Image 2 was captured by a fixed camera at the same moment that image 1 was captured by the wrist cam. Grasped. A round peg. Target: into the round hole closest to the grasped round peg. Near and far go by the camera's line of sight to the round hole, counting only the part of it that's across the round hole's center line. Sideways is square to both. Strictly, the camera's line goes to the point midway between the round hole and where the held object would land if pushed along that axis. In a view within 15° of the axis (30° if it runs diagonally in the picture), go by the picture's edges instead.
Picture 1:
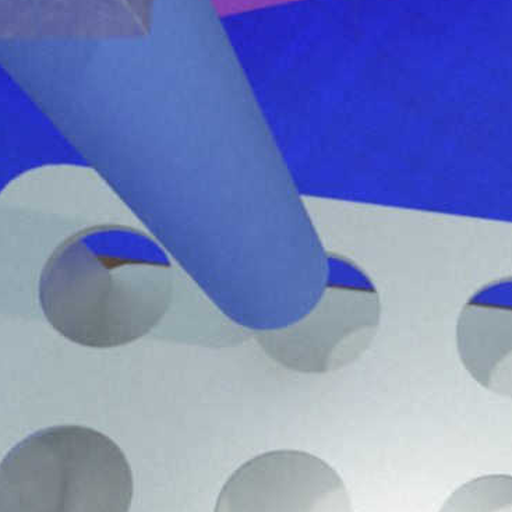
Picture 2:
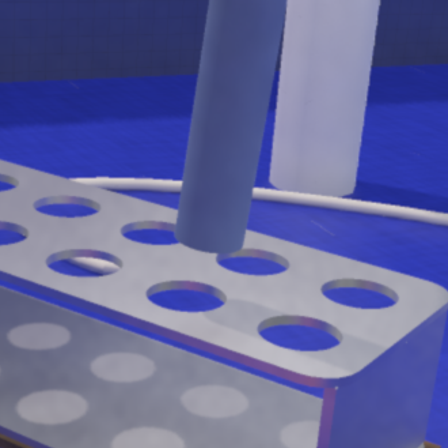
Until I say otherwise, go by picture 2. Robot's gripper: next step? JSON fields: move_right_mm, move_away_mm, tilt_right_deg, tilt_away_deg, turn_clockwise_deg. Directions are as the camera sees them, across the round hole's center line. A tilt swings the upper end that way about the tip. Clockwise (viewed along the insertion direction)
{"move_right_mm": -4.6, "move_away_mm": 2.6, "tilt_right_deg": -4, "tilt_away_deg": 2, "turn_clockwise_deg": 0}
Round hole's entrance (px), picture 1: (315, 310)
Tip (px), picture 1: (268, 272)
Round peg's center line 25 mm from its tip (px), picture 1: (222, 201)
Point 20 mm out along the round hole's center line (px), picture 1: (303, 268)
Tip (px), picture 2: (208, 239)
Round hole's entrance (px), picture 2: (186, 295)
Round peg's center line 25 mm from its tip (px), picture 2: (224, 143)
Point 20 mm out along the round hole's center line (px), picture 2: (191, 222)
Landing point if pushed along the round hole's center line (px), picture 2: (204, 301)
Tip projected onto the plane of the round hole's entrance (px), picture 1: (282, 307)
